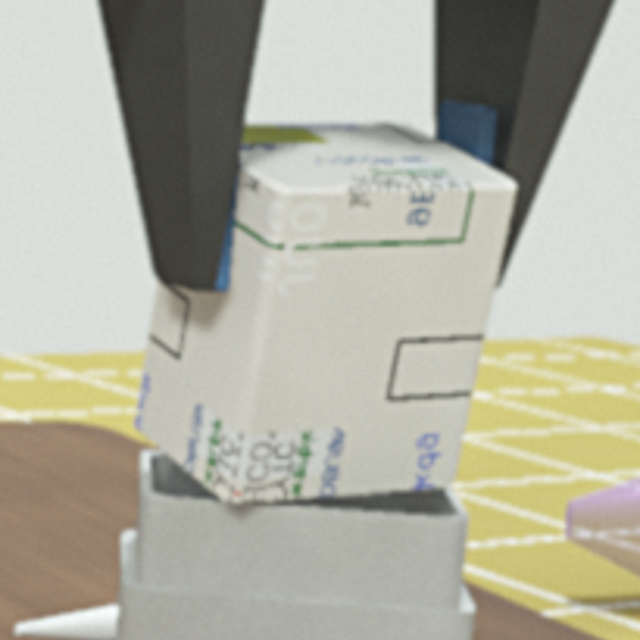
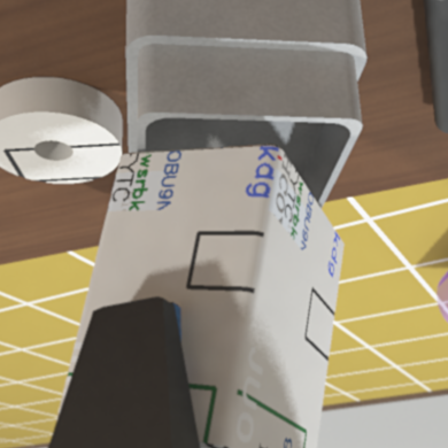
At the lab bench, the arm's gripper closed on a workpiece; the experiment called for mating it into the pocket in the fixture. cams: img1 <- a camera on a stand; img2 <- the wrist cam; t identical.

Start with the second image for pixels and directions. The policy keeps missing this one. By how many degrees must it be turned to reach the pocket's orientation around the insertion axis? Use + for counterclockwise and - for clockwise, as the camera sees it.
-30°
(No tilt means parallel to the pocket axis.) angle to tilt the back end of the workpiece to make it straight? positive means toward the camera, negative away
+3°
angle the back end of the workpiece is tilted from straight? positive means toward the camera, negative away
-3°
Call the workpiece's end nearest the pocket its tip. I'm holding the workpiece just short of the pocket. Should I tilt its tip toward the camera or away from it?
Away from the camera.
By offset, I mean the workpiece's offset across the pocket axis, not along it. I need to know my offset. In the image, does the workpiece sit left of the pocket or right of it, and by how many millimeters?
Right of it, 0.7 mm
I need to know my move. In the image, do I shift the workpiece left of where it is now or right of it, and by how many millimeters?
Left of it, 0.7 mm
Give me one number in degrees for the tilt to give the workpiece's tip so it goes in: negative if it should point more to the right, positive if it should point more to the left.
+12°
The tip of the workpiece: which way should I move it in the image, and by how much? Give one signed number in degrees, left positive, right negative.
12°
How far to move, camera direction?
1.2 mm away from the camera.
